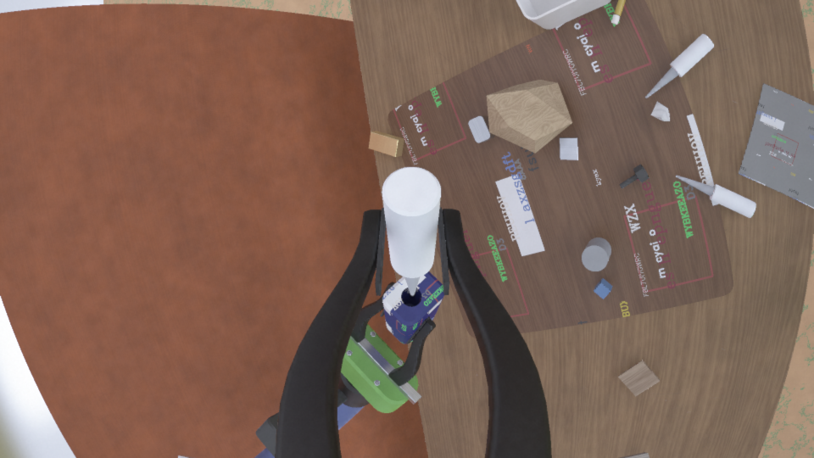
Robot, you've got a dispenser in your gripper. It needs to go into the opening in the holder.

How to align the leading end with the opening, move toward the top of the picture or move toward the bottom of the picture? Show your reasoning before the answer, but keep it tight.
Leading end at (412, 293), opening at (411, 296)
Gap along the axis ≈ 24.2 mm
Pushed straight in, it lands at (410, 303)
Its miss has a component of 6.9 px toward the bottom of the picture
Scale that way ≈ 1.66 px/mm
Offset = 6.9 / 1.66 = 4.2 mm
Answer: up
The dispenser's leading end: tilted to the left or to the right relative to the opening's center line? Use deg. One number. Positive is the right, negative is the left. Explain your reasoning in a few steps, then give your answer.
Leading end at (412, 293)
50 mm back along its center line: (412, 255)
If it were straight, that would be at (416, 263)
The difference has a component of 4.6 px to the left
At about 2.42 px/mm, that's 4.6 / 2.42 = 1.9 mm
Its rear end leans asin(1.9 / 50) = 2° that way, so its leading end points to the right
Answer: 2
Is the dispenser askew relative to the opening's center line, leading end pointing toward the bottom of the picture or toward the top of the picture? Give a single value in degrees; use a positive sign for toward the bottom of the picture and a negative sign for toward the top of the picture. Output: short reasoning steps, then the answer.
Leading end at (412, 293)
50 mm back along its center line: (412, 255)
If it were straight, that would be at (416, 263)
The difference has a component of 9.1 px toward the top of the picture
At about 2.29 px/mm, that's 9.1 / 2.29 = 4.0 mm
Its rear end leans asin(4.0 / 50) = 5° that way, so its leading end points toward the bottom of the picture
Answer: 5
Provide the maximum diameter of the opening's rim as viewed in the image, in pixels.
21 px
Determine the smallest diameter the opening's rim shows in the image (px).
20 px
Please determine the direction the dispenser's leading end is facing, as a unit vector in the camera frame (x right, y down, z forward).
[0.01, 0.46, 0.89]
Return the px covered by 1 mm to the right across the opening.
1.7
